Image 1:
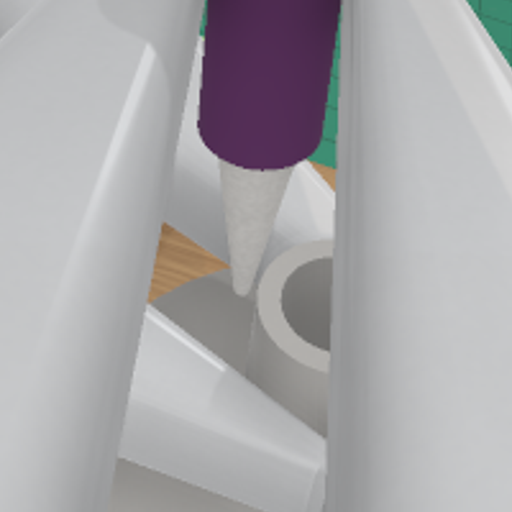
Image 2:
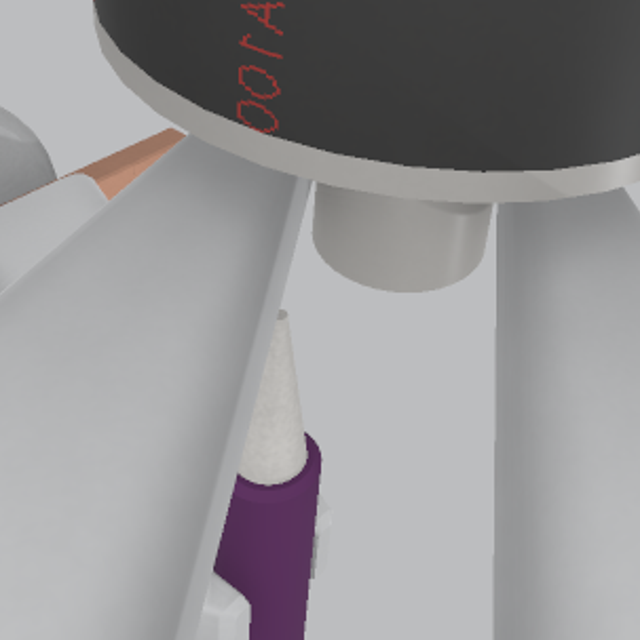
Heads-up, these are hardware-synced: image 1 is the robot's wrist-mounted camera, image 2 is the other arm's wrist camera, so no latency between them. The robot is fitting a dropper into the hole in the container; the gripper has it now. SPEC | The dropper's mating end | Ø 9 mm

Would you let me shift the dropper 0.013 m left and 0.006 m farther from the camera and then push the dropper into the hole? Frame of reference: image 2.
No. That move goes the wrong way. Shift the dropper 0.013 m right and 0.006 m farther from the camera. Then push it straight in.
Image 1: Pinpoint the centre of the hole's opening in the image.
(340, 303)
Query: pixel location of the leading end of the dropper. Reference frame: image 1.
(241, 289)
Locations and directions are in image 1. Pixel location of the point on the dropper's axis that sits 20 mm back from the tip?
(257, 152)
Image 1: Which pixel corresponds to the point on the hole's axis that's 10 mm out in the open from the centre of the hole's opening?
(352, 244)
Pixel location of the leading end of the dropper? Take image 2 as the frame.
(279, 314)
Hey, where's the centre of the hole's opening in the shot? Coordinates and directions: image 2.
(399, 234)
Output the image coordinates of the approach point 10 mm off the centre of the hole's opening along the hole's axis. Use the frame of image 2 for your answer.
(391, 300)
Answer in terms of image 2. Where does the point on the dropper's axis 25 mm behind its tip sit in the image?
(269, 468)
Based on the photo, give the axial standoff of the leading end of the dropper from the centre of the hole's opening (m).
0.008
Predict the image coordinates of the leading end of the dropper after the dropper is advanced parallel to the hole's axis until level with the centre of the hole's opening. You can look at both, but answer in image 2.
(283, 257)
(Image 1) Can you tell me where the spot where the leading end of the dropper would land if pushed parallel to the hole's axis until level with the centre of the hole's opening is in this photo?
(234, 339)
